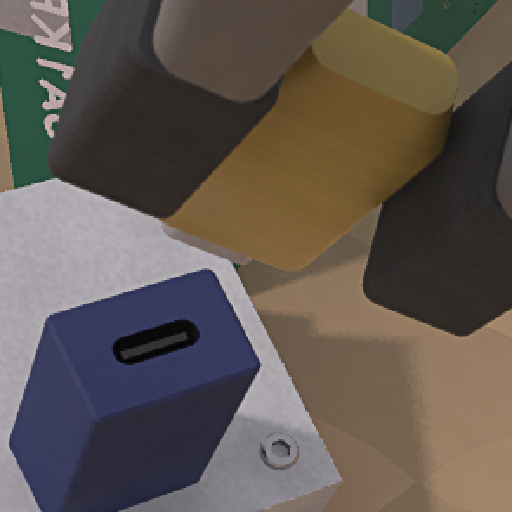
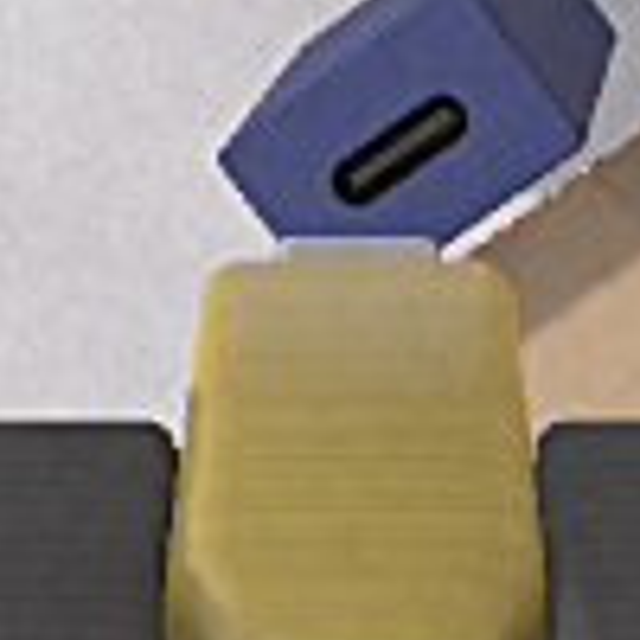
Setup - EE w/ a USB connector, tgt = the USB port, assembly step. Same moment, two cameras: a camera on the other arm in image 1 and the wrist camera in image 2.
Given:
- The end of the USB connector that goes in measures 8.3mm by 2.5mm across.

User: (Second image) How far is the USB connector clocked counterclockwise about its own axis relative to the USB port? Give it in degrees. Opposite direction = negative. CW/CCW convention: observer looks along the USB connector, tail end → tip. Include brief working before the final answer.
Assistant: Across its tip, its midline runs from [270, 259] to [441, 259]
Matched to the USB port, that would run from [288, 307] to [423, 210]
So it's rolled about 38° clockwise
Final answer: -38

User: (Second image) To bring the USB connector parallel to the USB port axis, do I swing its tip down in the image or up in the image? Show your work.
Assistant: Tip at [355, 259]
30 mm back along its center line: [355, 561]
If it were straight, that would be at [253, 452]
The difference has a component of 109.2 px down in the image
At about 24.21 px/mm, that's 109.2 / 24.21 = 4.5 mm
Its tail end leans asin(4.5 / 30) = 9° that way, so its tip points up in the image
Final answer: Down

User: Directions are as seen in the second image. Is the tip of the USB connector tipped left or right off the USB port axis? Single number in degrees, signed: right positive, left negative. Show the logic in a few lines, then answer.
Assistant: Tip at [355, 259]
30 mm back along its center line: [355, 561]
If it were straight, that would be at [253, 452]
The difference has a component of 99.4 px right
At about 25.26 px/mm, that's 99.4 / 25.26 = 3.9 mm
Its tail end leans asin(3.9 / 30) = 7° that way, so its tip points left
Final answer: -7
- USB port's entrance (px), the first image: [156, 341]
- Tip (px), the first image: [207, 238]
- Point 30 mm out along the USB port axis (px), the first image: [222, 184]
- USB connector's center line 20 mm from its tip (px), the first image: [284, 161]
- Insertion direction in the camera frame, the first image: [-0.39, 0.32, 0.86]
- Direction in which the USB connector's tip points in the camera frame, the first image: [-0.49, 0.15, 0.86]
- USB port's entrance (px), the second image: [399, 150]
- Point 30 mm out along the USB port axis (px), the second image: [320, 297]
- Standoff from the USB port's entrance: 21.6 mm
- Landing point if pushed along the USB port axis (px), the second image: [408, 158]
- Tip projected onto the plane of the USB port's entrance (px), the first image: [160, 346]

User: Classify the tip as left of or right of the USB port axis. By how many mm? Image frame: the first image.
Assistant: 0.6 mm right

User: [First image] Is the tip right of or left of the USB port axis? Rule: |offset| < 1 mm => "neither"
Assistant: neither

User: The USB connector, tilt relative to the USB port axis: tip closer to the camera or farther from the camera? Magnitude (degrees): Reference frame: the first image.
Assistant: 8° farther

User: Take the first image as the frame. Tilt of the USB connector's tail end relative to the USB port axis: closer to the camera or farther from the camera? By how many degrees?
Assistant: 8° closer
